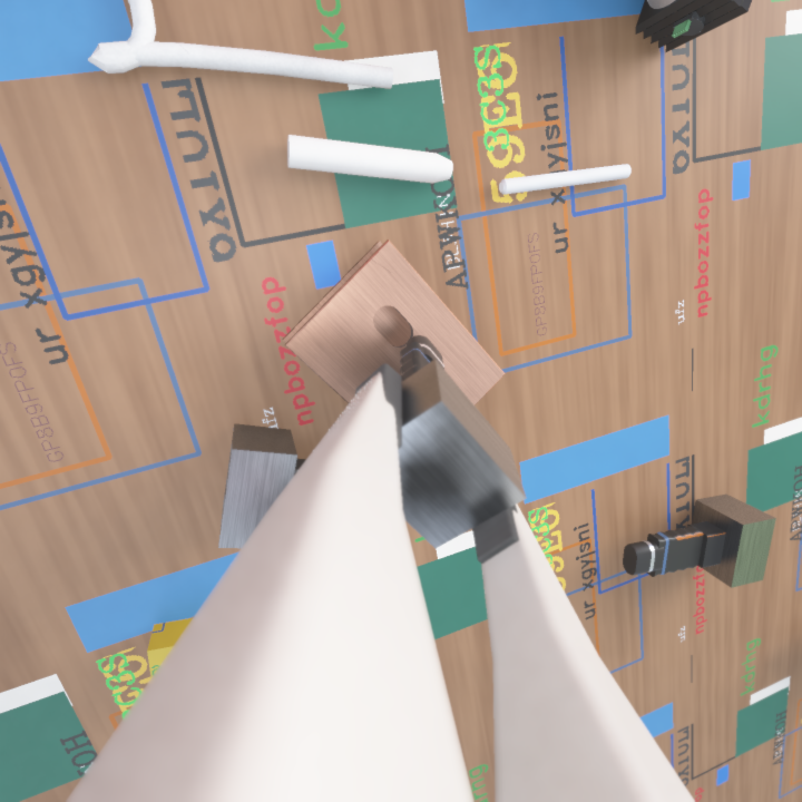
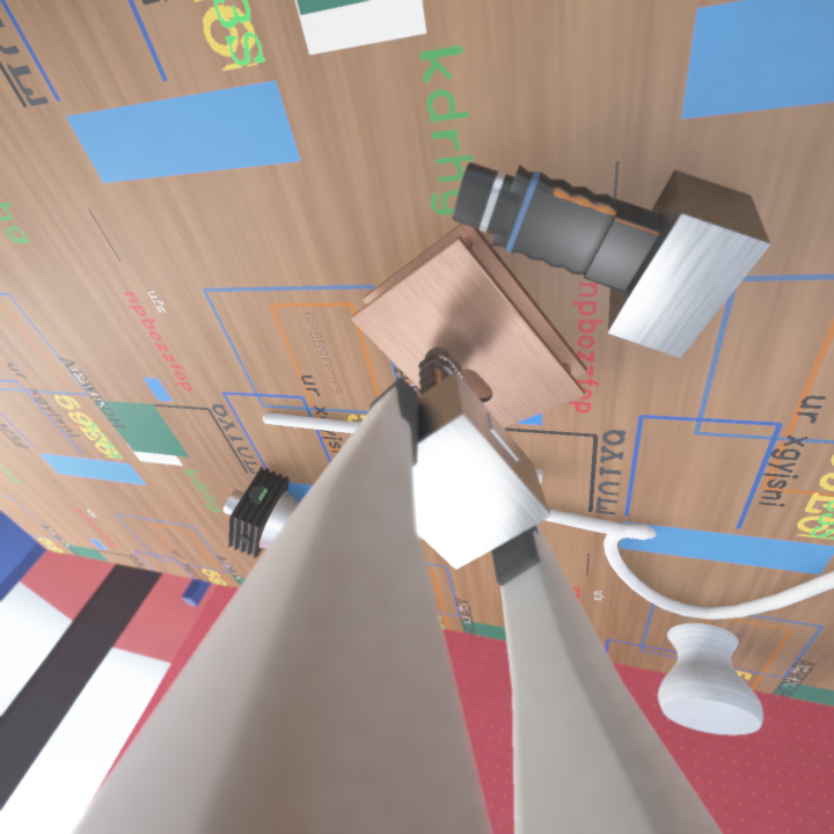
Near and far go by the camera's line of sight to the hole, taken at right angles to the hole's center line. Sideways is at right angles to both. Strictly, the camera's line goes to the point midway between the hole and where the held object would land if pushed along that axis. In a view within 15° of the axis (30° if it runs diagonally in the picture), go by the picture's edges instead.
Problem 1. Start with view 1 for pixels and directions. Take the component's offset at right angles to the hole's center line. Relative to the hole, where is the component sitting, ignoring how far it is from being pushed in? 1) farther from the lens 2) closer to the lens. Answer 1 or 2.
1

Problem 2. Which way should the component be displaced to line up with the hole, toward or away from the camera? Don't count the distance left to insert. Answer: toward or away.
toward

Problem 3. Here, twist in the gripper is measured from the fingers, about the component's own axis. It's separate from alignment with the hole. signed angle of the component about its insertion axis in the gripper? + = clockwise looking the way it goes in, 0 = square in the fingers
+6°

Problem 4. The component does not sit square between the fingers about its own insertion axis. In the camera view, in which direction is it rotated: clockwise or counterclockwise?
Clockwise

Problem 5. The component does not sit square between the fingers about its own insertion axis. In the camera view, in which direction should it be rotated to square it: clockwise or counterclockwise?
Counterclockwise

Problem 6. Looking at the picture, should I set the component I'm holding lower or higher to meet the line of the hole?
higher

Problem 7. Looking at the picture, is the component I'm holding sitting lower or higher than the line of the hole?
lower

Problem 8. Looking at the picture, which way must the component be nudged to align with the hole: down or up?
Up

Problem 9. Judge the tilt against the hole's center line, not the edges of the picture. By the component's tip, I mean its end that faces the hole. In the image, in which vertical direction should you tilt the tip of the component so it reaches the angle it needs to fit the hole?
Down

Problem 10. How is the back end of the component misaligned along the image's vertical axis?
Tilted down

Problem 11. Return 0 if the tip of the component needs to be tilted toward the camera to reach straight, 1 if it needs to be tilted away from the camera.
0

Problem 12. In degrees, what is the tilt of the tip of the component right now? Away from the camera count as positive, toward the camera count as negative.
+8°

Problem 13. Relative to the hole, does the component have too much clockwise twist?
Yes.

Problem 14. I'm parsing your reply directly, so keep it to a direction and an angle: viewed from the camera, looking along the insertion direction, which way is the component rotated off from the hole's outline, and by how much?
clockwise 3°
